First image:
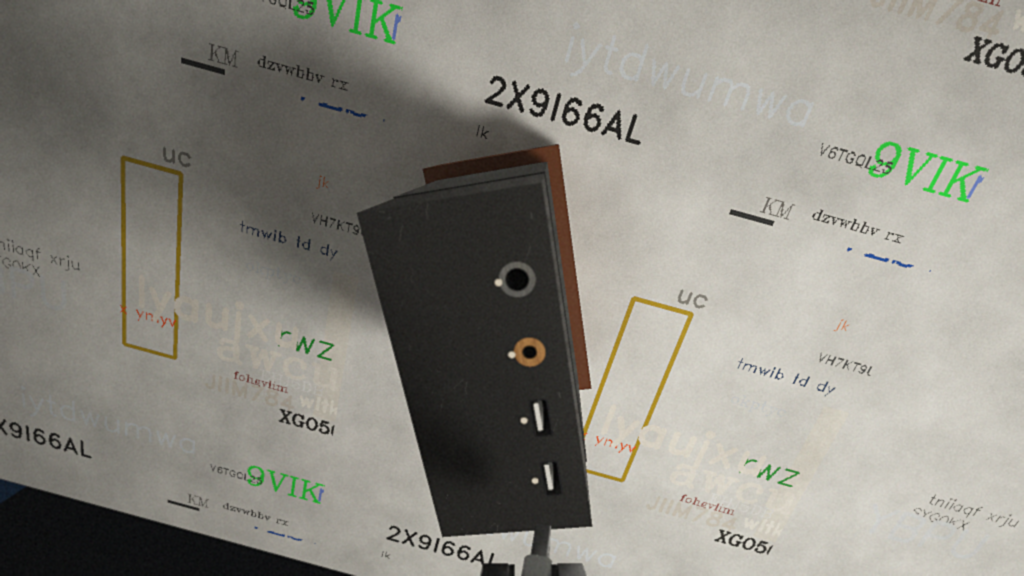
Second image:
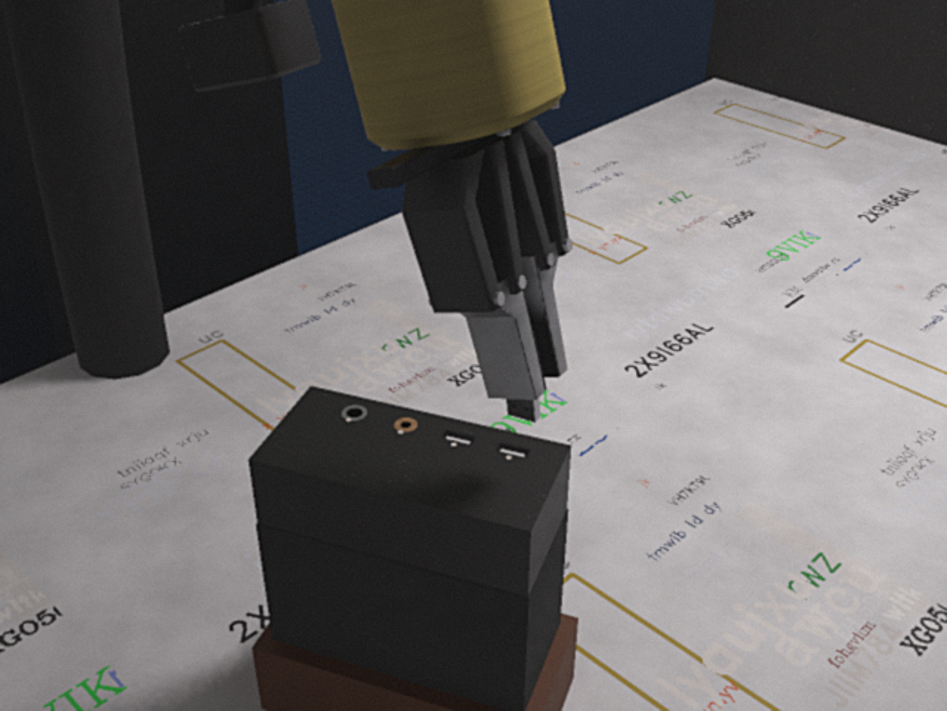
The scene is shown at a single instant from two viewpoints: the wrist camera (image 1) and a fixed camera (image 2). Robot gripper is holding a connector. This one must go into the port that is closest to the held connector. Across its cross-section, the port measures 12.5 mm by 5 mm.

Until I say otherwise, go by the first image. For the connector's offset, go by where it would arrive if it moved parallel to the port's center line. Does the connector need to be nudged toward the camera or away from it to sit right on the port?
Toward it

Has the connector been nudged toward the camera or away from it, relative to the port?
Away from it

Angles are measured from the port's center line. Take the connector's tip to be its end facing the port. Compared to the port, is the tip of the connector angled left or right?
Right.

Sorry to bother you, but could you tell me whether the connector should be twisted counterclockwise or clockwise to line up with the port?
Counterclockwise

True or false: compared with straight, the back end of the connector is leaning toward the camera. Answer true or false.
true

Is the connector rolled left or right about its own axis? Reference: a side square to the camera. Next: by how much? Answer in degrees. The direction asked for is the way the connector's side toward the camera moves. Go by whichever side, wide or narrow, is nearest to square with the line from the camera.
Left, 5 degrees
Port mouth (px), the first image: (551, 478)
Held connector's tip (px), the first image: (542, 541)
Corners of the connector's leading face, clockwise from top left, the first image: (535, 522), (551, 524), (549, 560), (534, 557)
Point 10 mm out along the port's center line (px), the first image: (551, 501)
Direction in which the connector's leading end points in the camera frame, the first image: [0.16, -0.24, 0.96]
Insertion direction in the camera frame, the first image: [0.08, -0.30, 0.95]
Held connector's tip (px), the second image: (524, 415)
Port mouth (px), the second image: (513, 449)
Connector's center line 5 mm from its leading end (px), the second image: (523, 405)
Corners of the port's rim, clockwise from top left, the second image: (500, 442), (530, 449), (526, 457), (495, 450)
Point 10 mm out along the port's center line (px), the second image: (513, 429)
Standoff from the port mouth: 20.1 mm
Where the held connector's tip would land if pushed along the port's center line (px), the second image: (522, 457)
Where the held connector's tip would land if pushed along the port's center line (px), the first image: (543, 491)

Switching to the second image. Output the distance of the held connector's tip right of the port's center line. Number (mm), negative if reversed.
3.7

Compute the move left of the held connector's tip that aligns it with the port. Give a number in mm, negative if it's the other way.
3.7

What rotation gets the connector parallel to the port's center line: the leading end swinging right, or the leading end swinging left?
Left
